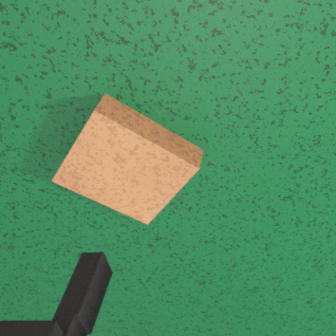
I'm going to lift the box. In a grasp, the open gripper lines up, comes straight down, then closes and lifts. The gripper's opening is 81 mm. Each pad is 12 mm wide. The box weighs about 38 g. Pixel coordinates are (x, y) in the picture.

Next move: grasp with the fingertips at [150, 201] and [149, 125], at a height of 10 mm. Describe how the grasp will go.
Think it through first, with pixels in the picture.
Way in: a finger hits the box at [154, 214].
Answer: A finger hits the box on the way in.
